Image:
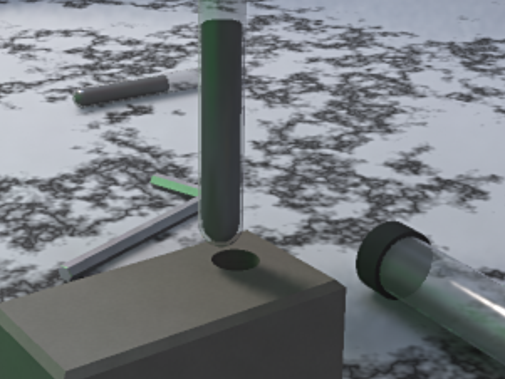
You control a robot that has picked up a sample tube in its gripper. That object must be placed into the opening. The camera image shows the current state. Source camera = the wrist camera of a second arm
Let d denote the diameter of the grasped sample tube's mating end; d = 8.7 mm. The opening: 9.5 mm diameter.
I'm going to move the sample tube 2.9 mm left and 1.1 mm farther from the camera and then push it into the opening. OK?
Not yet. That move goes the wrong way. Move the sample tube 2.9 mm right and 1.1 mm farther from the camera. Then push it straight in.
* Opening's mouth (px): x=235, y=259
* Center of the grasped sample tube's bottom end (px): x=220, y=244
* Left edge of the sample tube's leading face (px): x=210, y=244
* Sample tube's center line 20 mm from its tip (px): x=221, y=148
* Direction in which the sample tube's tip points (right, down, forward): [0.03, 0.95, 0.31]
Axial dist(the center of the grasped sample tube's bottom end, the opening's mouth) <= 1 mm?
No
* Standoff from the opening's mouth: 3.8 mm
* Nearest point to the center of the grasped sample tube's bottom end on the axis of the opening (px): x=235, y=242
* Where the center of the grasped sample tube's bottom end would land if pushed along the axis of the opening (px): x=220, y=261
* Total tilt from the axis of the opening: 0.0°
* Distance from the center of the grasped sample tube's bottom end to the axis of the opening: 3.1 mm
